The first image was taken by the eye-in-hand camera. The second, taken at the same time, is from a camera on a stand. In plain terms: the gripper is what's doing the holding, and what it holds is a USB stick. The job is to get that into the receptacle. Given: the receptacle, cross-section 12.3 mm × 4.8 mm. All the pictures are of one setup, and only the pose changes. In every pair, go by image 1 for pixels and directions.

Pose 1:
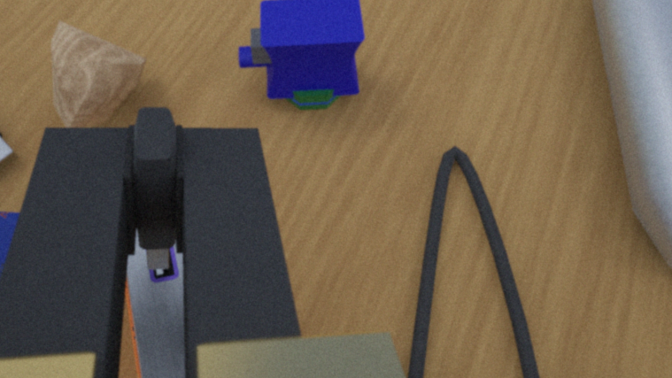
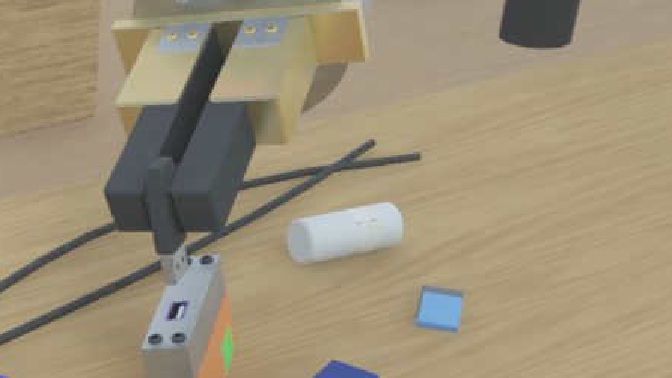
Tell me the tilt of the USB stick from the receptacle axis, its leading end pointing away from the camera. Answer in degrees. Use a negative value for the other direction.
0

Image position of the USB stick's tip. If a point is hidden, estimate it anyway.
(158, 244)

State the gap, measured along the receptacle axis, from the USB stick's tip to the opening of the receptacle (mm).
11

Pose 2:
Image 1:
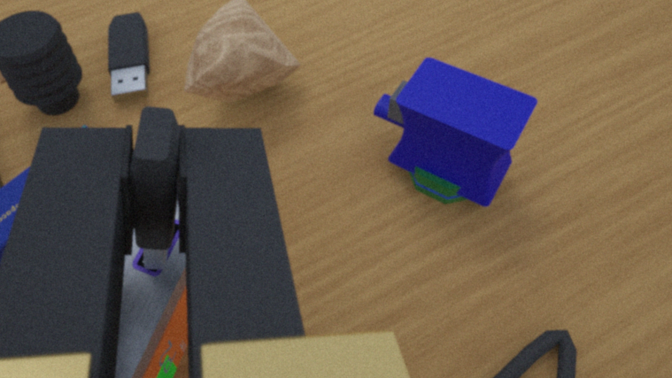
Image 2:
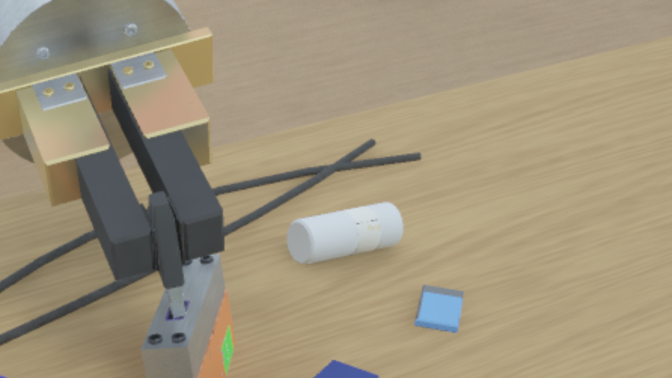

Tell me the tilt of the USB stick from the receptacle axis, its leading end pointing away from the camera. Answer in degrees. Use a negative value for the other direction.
-3

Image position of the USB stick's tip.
(158, 244)

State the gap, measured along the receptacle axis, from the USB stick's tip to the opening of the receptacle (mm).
0

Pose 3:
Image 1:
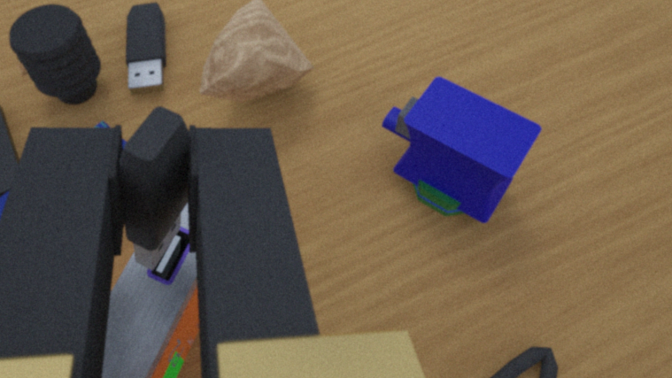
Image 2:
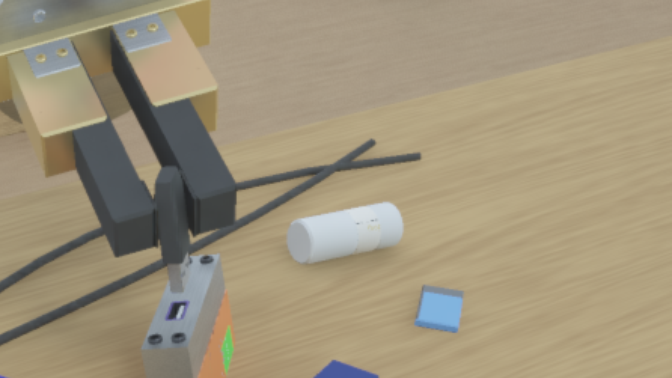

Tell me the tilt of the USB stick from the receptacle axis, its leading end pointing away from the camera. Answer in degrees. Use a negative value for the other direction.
-8

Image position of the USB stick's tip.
(158, 244)

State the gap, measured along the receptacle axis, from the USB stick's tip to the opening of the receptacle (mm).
9

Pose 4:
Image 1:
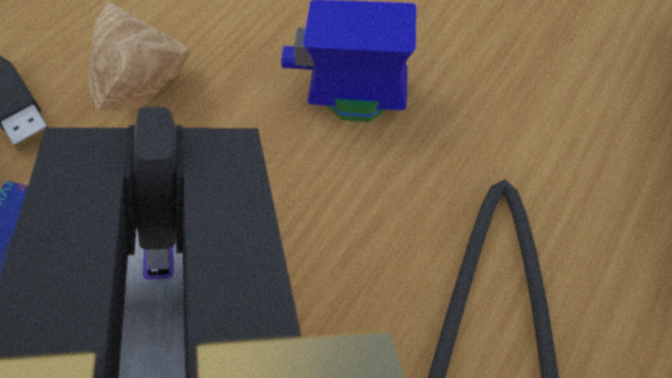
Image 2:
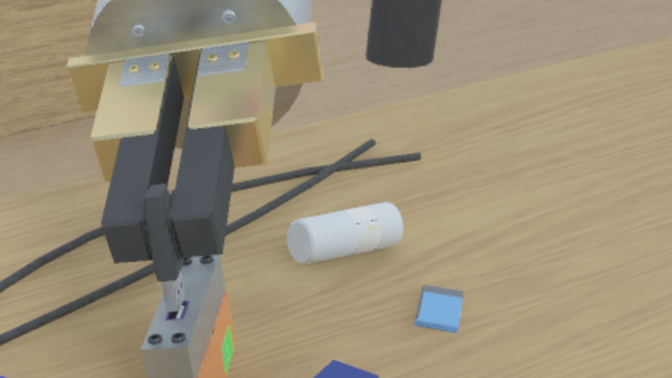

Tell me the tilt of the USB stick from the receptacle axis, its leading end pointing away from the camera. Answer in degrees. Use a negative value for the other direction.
0

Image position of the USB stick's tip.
(158, 244)

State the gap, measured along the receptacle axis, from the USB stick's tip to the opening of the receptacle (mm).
3
